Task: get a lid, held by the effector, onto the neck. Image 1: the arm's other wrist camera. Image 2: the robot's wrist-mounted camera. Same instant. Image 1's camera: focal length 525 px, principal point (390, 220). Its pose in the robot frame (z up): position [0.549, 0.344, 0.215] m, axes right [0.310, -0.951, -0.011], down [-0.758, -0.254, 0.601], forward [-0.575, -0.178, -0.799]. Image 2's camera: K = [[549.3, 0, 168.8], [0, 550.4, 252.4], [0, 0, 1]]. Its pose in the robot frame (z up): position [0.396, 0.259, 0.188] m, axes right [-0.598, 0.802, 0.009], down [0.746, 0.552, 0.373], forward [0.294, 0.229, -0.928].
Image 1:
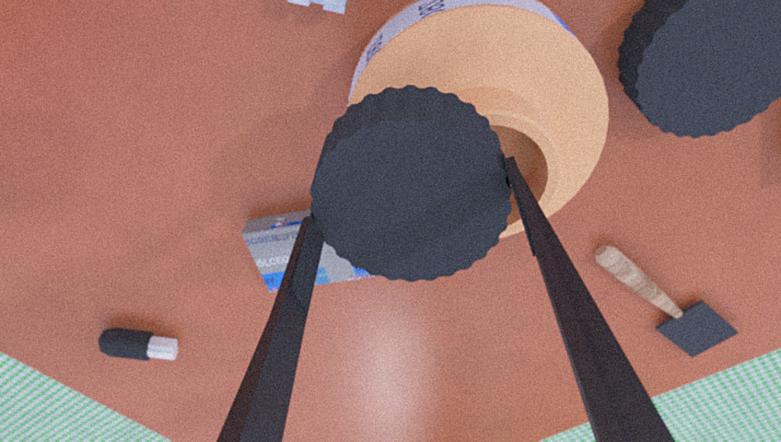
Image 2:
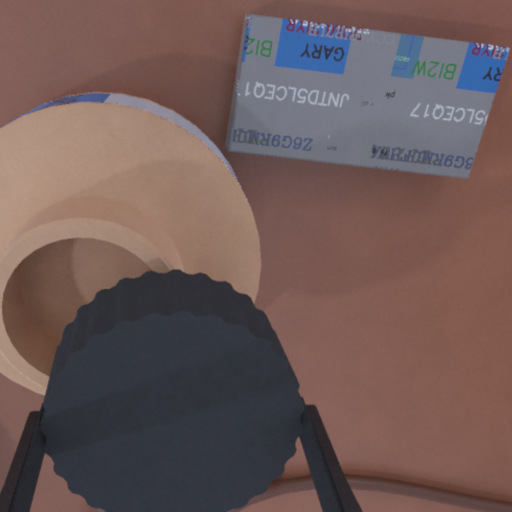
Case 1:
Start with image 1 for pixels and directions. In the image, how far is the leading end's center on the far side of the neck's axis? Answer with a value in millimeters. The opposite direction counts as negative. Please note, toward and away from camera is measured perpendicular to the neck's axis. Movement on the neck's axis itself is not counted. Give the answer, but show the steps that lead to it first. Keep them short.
Image 1: leading end at (411, 170), neck at (484, 182)
Image 2: leading end at (168, 373), neck at (85, 315)
Let g be the gap along the axis, d the offset away from image 1's camera, and s the offset to the right in image 1
s ≈ -23.7 mm
In image 1 it looks -9.5 mm out along the axis: 0.56 g + 0.82 d + 0.09 s = -9.5
In image 2 it looks 9.3 mm out along the axis: 0.49 g - 0.86 d + 0.13 s = 9.3
Solving: g = 4.3 mm, d = -11.9 mm
Answer: -11.9

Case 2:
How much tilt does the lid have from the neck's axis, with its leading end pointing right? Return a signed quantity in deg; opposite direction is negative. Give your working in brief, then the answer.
Leading end at (411, 170)
20 mm back along its center line: (409, 206)
If it were straight, that would be at (412, 205)
The difference has a component of 3.1 px left
At about 3.28 px/mm, that's 3.1 / 3.28 = 0.9 mm
Its back end leans asin(0.9 / 20) = 3° that way, so its leading end points right
Answer: 3

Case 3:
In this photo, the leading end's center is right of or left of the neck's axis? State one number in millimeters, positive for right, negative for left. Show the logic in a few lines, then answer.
Leading end at (411, 170), neck at (484, 182)
Gap along the axis ≈ 4.5 mm
Pushed straight on, it lands at (411, 163)
Its miss has a component of 69.4 px left
Scale that way ≈ 2.92 px/mm
Offset = 69.4 / 2.92 = 23.8 mm
Answer: -23.8
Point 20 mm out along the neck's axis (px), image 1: (492, 216)
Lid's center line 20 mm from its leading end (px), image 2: (173, 423)
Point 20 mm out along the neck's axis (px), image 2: (74, 357)
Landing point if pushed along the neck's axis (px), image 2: (168, 364)
